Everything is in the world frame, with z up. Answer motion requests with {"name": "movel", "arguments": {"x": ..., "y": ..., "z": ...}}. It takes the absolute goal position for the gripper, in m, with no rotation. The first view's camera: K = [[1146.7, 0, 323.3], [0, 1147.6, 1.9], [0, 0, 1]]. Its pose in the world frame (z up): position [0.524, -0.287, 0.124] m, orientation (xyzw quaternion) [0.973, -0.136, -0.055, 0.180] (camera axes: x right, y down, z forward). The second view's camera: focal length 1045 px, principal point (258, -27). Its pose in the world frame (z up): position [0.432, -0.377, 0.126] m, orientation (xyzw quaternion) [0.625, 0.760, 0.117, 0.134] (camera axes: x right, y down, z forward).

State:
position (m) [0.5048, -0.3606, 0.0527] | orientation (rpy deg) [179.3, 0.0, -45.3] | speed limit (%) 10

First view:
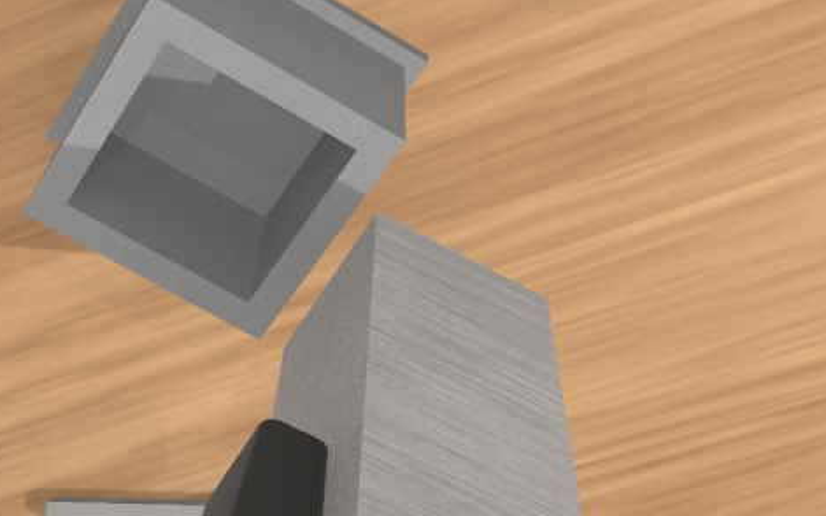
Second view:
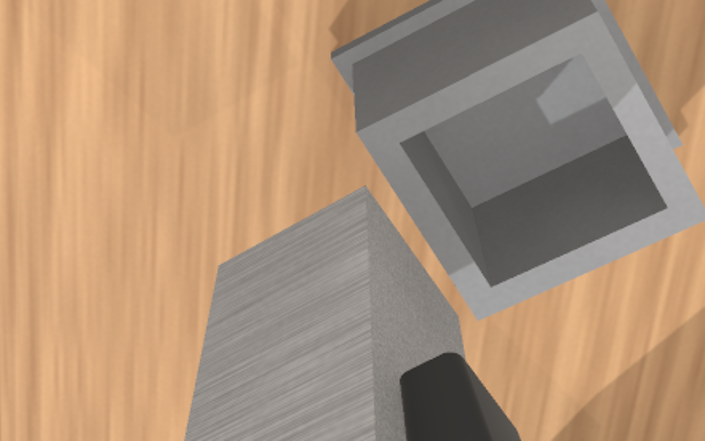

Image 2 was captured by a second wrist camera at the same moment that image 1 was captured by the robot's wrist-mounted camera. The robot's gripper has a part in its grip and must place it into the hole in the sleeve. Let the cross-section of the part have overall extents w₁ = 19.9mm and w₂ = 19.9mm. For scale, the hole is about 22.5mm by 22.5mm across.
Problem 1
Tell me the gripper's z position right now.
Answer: 0.0527
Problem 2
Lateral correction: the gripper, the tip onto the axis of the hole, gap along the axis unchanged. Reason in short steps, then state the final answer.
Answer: Now at [0.5048, -0.3606, 0.0527]
Move by [-0.0168, 0.0192, 0.0000]
x: 0.5048 - 0.0168 = 0.4880
y: -0.3606 + 0.0192 = -0.3414
z: 0.0527 + 0.0000 = 0.0527
Answer: {"name": "movel", "arguments": {"x": 0.4880, "y": -0.3414, "z": 0.0527}}
